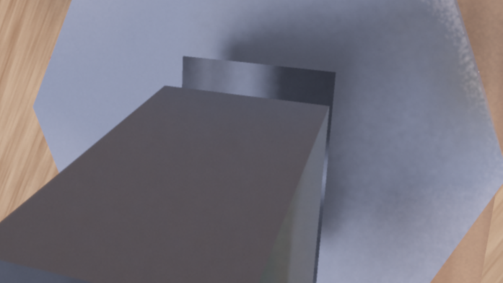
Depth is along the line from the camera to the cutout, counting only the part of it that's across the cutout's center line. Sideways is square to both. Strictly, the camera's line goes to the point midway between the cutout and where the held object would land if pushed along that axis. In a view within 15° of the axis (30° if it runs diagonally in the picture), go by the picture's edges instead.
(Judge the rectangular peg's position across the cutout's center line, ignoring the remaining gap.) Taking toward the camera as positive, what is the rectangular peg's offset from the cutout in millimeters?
1 mm
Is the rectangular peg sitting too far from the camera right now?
No
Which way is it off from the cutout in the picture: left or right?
Right
